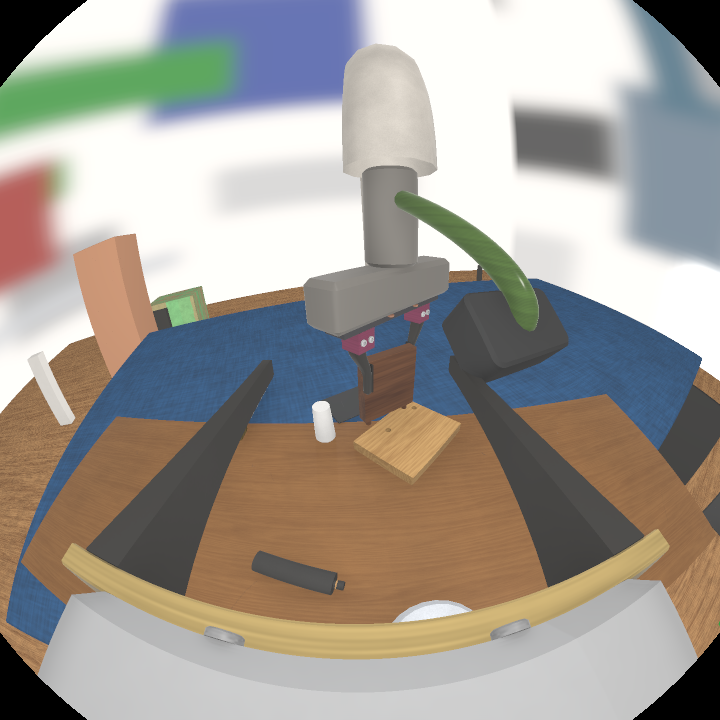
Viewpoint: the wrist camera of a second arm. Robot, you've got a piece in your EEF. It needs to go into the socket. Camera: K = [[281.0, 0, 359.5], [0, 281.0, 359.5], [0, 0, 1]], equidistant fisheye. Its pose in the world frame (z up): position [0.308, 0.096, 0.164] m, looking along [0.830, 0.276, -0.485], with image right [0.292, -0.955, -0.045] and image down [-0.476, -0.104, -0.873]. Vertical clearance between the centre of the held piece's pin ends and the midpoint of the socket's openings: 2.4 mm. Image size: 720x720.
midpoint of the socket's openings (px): [401, 418]
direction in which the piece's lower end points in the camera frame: [0.03, 0.88, 0.47]
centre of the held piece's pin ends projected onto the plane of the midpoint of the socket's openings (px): [386, 417]
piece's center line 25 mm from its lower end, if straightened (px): [387, 395]
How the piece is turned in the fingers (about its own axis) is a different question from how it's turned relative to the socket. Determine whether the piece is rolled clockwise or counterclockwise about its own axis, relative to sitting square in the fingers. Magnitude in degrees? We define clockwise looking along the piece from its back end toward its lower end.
clockwise, 15°
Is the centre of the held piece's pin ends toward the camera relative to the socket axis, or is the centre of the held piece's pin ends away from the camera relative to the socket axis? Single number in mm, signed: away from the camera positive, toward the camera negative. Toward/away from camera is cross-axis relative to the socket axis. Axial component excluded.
+0.7
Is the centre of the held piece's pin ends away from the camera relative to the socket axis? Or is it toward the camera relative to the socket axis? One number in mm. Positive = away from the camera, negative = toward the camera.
+0.7
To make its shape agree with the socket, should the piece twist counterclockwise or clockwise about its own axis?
counterclockwise
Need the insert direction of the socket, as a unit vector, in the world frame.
[0.00, 0.00, -1.00]
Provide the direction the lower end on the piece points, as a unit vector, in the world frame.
[-0.02, 0.01, -1.00]
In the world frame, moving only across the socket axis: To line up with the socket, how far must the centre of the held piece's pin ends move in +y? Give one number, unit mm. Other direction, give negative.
-14.9
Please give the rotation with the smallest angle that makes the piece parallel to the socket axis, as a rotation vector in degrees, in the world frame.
[0, -1, 0]
